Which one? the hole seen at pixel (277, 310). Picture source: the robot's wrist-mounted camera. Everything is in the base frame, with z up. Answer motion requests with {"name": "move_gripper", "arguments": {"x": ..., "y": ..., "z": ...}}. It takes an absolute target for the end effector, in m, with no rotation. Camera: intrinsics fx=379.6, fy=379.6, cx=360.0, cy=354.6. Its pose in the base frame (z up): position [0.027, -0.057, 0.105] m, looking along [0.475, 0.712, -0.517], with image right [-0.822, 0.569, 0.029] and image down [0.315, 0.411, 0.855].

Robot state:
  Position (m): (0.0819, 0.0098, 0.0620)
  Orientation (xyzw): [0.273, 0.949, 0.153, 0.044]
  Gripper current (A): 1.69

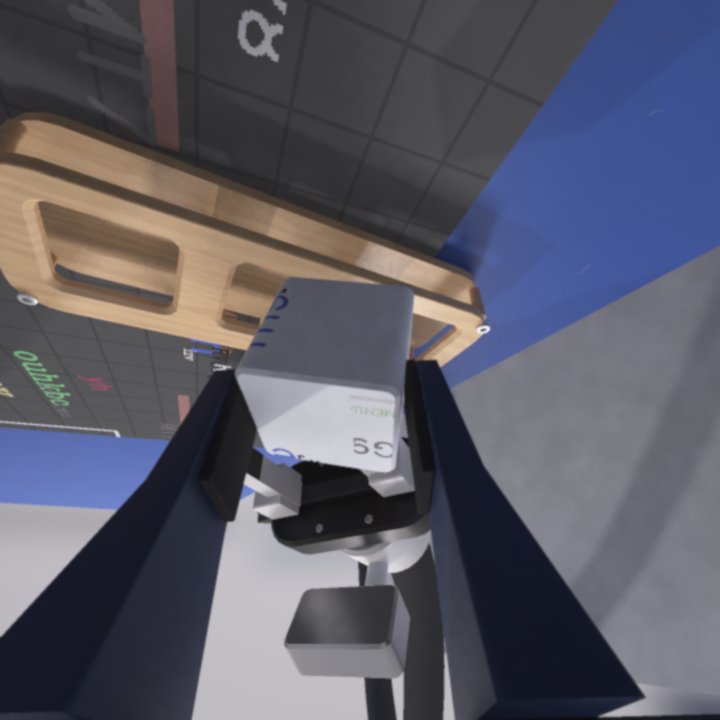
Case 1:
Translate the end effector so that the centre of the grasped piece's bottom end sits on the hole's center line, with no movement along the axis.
{"name": "move_gripper", "arguments": {"x": 0.1200, "y": 0.0140, "z": 0.0620}}

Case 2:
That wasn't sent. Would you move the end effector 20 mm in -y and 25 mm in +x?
{"name": "move_gripper", "arguments": {"x": 0.1069, "y": -0.0102, "z": 0.0620}}

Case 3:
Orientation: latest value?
[0.273, 0.949, 0.153, 0.044]
